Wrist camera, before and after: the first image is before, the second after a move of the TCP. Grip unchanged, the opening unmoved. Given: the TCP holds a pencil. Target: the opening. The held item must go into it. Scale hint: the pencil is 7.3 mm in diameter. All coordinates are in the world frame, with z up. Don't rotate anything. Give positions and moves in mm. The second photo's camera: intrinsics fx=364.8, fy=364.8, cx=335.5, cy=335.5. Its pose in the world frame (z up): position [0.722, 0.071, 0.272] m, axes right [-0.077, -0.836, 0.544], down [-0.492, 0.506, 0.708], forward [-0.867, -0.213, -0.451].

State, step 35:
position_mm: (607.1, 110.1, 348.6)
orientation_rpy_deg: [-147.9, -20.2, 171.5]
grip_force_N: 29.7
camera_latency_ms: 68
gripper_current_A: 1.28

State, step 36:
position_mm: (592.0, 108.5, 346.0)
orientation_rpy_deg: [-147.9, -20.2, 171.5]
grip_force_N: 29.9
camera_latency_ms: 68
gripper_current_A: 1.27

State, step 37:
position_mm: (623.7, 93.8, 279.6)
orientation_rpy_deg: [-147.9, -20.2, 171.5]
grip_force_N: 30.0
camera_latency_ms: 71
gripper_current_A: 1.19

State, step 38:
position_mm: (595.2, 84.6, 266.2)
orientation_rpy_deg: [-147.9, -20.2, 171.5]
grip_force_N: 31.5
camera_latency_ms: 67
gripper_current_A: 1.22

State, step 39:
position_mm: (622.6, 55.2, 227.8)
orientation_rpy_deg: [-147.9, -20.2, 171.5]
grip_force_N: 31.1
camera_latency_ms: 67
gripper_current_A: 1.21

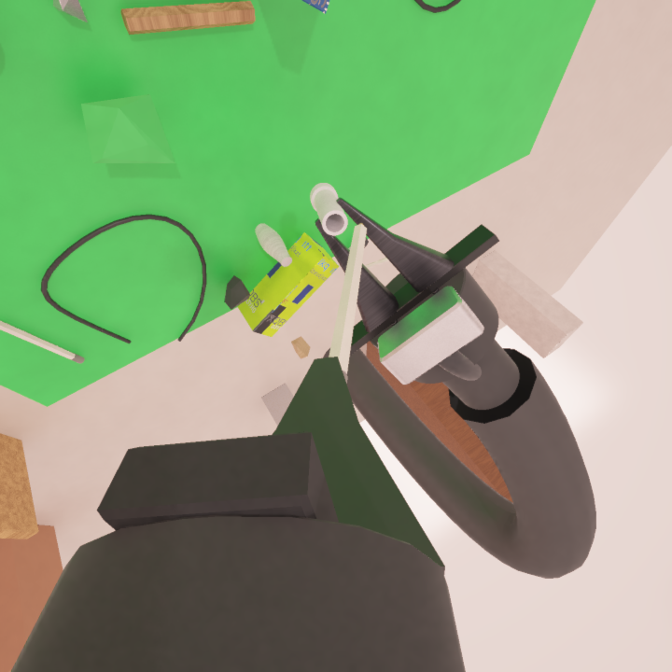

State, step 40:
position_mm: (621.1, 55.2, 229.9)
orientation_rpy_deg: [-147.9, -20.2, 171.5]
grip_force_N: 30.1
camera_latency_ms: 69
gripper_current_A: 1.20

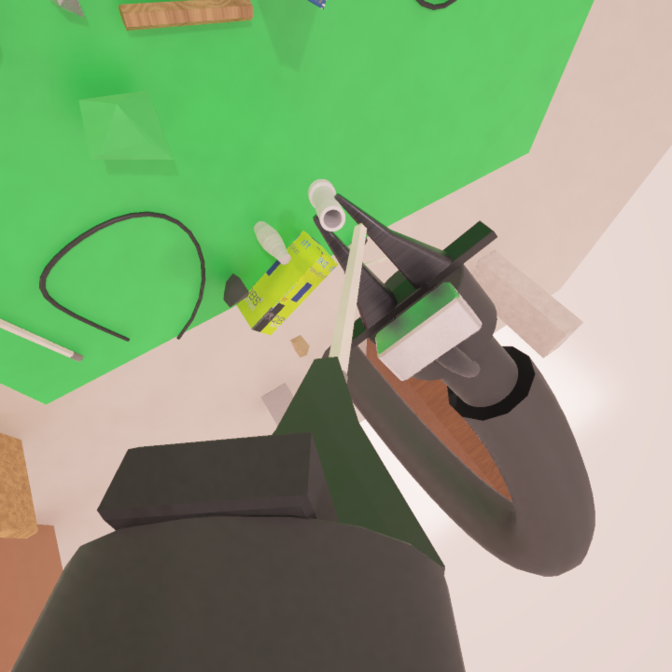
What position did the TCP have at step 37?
(623.7, 93.8, 279.6)

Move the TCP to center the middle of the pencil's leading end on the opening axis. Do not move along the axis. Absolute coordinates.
(622.1, 67.9, 224.7)
